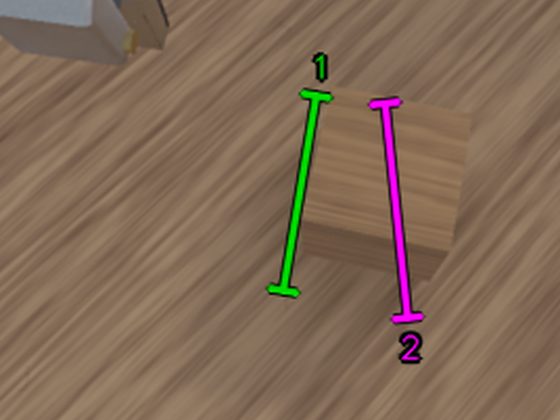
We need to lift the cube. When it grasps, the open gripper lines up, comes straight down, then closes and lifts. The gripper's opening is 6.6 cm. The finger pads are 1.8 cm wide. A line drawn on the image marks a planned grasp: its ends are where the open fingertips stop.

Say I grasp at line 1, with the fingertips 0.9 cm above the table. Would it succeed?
Yes.
